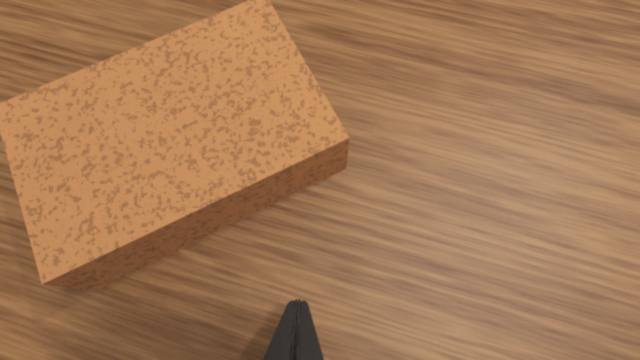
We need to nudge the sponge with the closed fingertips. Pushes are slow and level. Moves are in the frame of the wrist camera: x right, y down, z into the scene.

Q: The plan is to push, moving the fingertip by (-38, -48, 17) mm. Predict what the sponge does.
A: It slides along with almost no turn.
